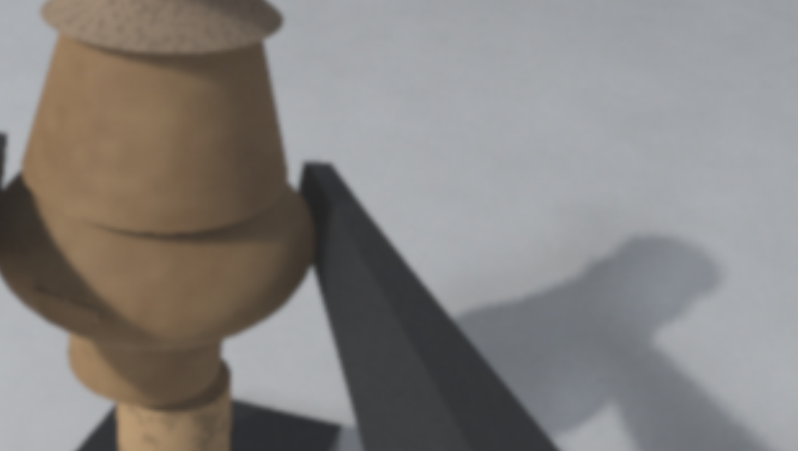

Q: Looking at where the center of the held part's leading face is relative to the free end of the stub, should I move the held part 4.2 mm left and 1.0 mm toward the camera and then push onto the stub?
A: Not yet. That move goes the wrong way. Swing the held part's tail end 4° left, pivoting on its lower end. Shift the held part 4.2 mm right and 1.0 mm toward the camera. Then slide it straight on.
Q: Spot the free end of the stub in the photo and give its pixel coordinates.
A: (173, 375)
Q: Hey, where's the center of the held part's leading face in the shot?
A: (144, 357)
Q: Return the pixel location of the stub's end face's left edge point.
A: (115, 377)
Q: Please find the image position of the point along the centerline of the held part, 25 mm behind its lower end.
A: (152, 209)
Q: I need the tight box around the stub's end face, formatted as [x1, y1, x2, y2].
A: [116, 341, 231, 413]
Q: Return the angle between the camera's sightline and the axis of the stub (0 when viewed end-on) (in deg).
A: 50°
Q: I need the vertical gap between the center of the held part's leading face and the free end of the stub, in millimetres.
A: 2.8 mm
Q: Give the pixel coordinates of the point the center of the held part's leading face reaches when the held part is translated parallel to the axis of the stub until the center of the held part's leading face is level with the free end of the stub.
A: (144, 372)
